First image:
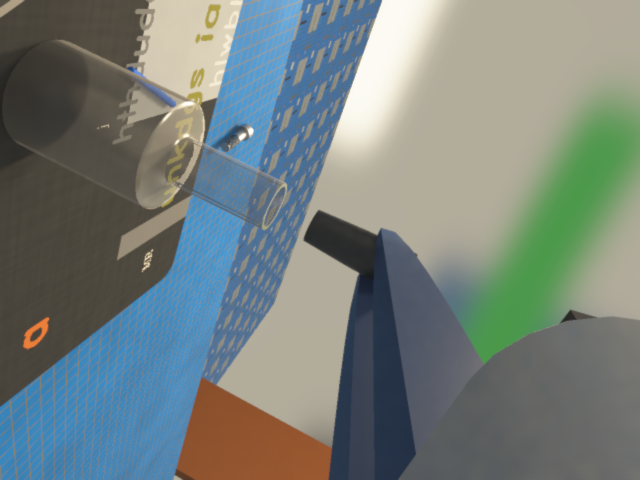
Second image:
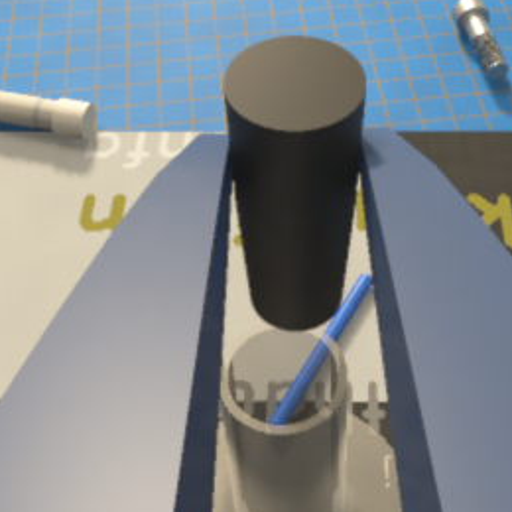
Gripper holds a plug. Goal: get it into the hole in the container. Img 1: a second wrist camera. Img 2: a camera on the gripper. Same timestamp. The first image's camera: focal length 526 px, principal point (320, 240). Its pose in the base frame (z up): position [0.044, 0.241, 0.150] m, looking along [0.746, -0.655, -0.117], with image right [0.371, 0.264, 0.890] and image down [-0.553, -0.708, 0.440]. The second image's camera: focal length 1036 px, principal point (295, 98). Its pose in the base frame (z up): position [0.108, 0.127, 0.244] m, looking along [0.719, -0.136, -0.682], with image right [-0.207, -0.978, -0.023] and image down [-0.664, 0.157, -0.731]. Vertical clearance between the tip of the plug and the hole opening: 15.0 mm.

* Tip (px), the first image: (311, 225)
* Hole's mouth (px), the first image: (274, 206)
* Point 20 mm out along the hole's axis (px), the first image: (321, 229)
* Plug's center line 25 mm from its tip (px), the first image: (369, 254)
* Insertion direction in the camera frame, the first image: [-0.89, -0.44, 0.12]
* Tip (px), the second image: (296, 292)
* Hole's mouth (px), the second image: (282, 374)
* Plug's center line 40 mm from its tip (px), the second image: (294, 86)
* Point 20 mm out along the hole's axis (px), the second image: (278, 295)
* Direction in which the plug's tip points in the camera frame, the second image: [0.00, 0.74, 0.68]
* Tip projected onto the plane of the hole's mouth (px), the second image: (298, 351)
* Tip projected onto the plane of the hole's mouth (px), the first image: (277, 208)
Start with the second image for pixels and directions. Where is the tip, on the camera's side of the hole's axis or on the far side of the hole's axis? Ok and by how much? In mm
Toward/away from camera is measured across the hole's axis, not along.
Far side, 3.9 mm
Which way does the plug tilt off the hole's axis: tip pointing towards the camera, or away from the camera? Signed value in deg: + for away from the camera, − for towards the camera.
0
